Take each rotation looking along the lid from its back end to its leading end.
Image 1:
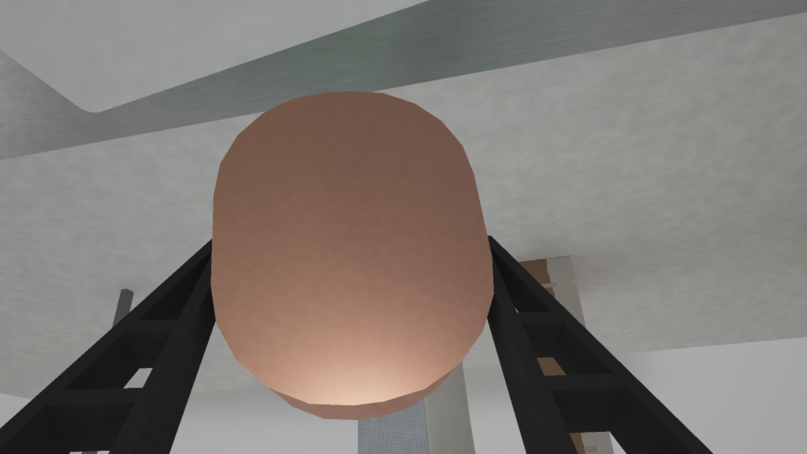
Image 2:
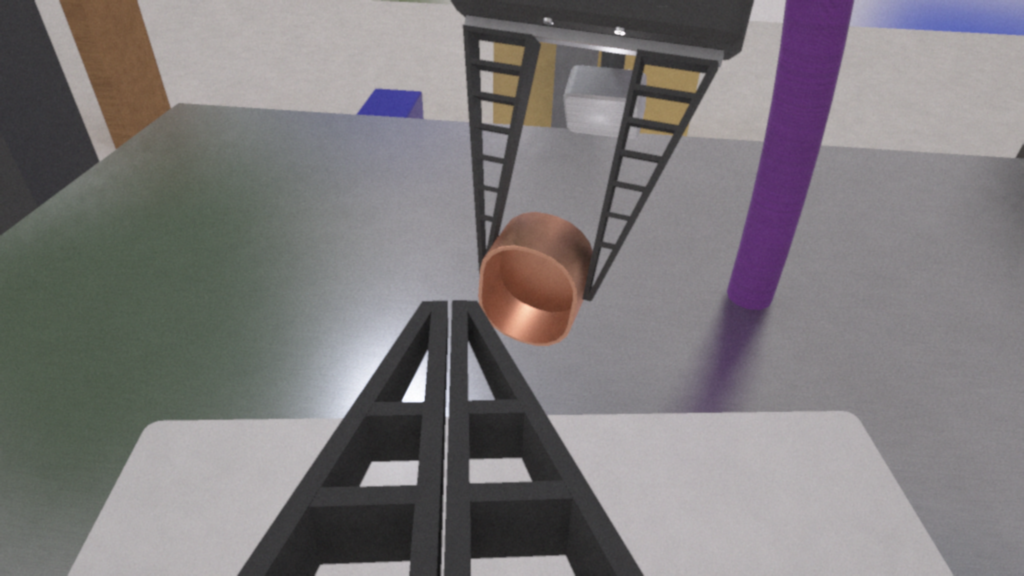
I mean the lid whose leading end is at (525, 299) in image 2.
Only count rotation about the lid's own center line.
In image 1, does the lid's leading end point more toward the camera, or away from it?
Away
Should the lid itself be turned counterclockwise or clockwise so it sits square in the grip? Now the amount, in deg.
5.3° clockwise
